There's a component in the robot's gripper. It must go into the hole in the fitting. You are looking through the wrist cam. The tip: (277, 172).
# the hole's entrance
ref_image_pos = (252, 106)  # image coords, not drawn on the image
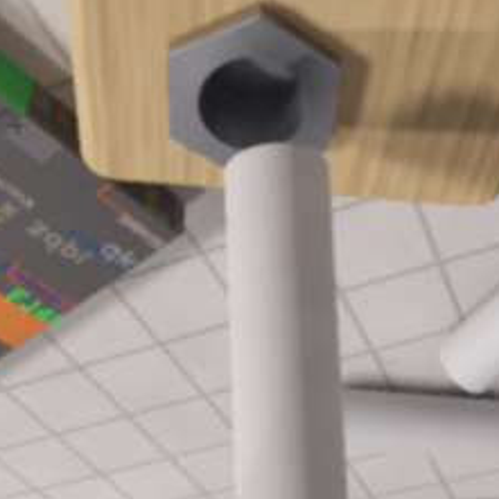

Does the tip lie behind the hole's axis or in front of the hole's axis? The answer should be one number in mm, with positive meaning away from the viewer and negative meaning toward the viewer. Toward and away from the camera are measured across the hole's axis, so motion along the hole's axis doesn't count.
2.4

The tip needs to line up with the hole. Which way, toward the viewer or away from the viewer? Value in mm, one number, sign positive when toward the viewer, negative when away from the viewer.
2.4

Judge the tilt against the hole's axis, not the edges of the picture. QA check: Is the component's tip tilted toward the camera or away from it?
The tip is tilted 19° toward the camera.

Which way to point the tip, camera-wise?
Away from the camera.
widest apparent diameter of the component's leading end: 105 px
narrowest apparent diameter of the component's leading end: 55 px
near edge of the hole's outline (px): (251, 57)
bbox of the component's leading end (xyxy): [225, 143, 329, 198]
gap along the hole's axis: 9.8 mm
